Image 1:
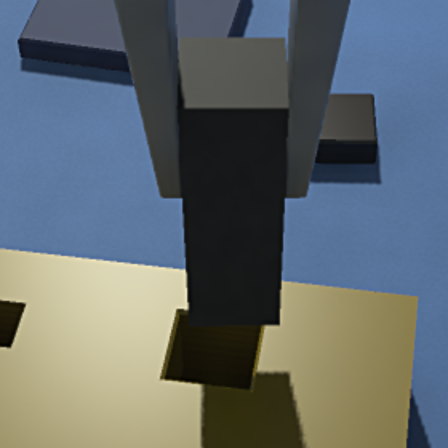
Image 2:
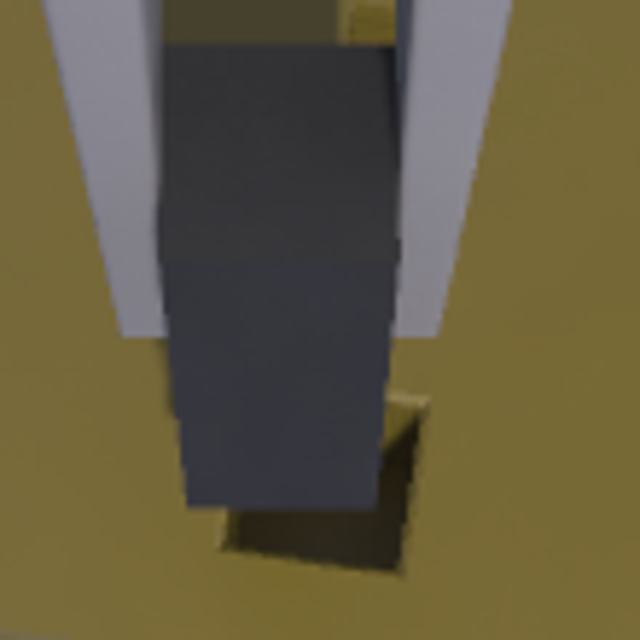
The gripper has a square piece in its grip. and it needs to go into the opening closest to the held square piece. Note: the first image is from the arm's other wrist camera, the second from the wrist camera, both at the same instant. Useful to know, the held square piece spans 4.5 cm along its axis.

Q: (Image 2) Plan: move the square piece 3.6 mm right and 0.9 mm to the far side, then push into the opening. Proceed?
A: No. Twist the square piece 9° clockwise, as seen from its top. Then make that move, and guide it straight in.
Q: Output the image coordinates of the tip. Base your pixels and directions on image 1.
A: (234, 291)
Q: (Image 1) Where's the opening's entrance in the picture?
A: (214, 348)
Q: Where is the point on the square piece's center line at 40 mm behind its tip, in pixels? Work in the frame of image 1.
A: (233, 102)
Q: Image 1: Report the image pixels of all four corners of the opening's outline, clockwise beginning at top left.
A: (179, 311), (262, 321), (250, 387), (164, 377)
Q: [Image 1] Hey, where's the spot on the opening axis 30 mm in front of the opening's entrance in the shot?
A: (210, 228)
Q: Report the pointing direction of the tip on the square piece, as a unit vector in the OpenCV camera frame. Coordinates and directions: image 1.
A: [-0.02, 0.60, 0.80]
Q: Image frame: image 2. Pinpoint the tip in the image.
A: (280, 420)
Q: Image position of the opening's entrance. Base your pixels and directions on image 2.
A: (323, 473)
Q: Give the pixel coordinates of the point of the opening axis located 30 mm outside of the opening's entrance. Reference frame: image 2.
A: (329, 330)
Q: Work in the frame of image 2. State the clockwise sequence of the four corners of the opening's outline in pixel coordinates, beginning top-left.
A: (249, 378), (423, 403), (398, 569), (221, 543)
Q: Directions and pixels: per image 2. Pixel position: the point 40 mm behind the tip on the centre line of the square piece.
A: (279, 190)
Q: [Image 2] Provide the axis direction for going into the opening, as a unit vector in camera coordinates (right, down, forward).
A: [-0.02, 0.25, 0.97]
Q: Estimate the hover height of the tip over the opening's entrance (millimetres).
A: 14.2 mm
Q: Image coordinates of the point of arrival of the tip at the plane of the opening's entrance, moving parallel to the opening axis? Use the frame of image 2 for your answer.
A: (280, 482)
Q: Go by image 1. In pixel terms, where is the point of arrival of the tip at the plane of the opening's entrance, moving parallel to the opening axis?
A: (234, 345)
